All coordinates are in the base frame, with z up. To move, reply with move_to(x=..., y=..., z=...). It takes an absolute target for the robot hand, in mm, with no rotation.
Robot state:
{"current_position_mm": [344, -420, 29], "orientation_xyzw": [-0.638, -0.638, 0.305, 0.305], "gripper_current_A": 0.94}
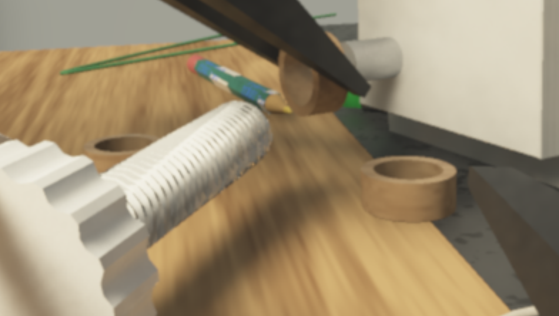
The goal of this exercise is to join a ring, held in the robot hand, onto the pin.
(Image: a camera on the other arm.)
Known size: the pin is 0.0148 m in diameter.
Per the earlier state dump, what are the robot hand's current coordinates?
[344, -420, 29]
